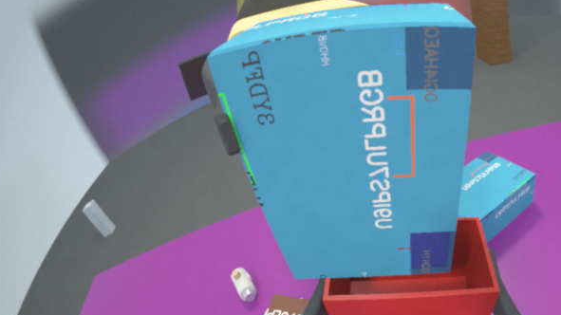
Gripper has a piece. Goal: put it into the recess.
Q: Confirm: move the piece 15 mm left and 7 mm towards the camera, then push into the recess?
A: No. That move goes the wrong way. Move the piece 15 mm right and 7 mm towards the camera. Then slide it straight in.
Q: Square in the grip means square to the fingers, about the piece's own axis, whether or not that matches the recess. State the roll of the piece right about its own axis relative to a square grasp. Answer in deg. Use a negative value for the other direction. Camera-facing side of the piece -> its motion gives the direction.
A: -22
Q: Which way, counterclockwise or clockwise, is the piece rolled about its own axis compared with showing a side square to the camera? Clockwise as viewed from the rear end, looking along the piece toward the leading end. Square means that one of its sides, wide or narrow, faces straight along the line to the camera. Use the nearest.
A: Clockwise
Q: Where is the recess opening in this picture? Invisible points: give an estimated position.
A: (409, 254)
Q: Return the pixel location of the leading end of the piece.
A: (372, 242)
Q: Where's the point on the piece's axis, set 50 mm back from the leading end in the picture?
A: (356, 135)
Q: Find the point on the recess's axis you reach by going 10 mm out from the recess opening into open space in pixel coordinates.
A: (408, 236)
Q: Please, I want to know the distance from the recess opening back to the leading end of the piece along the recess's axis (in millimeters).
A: 1 mm
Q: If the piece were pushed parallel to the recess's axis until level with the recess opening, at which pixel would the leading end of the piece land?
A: (372, 244)
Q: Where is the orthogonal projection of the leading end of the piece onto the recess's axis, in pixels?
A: (409, 252)
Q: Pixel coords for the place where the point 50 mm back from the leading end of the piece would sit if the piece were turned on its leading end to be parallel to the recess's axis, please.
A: (358, 133)
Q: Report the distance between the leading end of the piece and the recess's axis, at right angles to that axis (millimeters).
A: 16 mm
